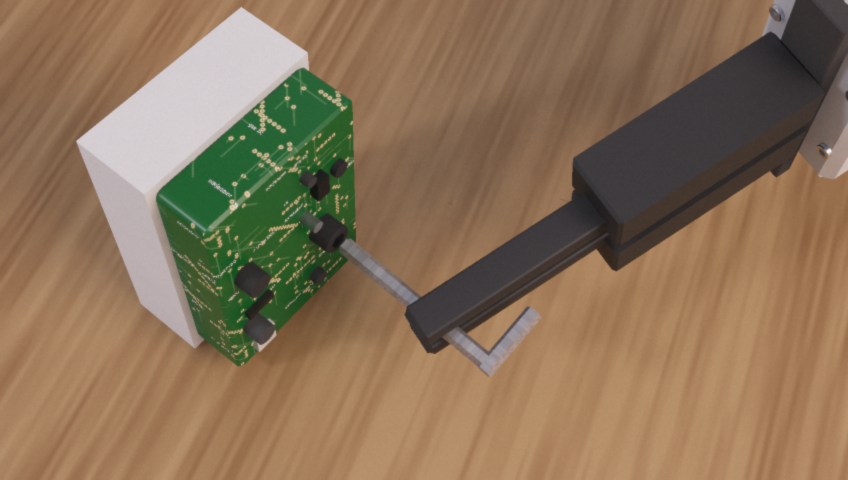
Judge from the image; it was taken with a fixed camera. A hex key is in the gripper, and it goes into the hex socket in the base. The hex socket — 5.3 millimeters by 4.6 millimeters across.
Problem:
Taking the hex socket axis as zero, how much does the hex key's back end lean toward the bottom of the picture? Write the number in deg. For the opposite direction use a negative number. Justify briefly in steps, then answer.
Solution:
Leading end at (344, 244)
50 mm back along its center line: (480, 357)
If it were straight, that would be at (486, 350)
The difference has a component of 8.7 px toward the bottom of the picture
At about 3.78 px/mm, that's 8.7 / 3.78 = 2.3 mm
Its back end leans asin(2.3 / 50) = 3° that way, so its leading end points toward the top of the picture
So: 3

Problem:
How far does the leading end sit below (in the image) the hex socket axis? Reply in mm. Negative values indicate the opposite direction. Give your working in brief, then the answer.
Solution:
Leading end at (344, 244), hex socket at (338, 240)
Gap along the axis ≈ 2.1 mm
Pushed straight in, it lands at (338, 240)
Its miss has a component of 0.2 px toward the top of the picture
Scale that way ≈ 3.59 px/mm
Offset = 0.2 / 3.59 = 0.1 mm
So: -0.1

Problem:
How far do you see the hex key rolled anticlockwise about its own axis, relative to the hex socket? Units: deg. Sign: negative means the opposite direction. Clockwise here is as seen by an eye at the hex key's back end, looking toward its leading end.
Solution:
14
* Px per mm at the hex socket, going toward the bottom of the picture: 3.6
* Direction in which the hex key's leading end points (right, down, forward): [-0.75, -0.60, 0.30]
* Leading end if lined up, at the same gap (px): (344, 244)
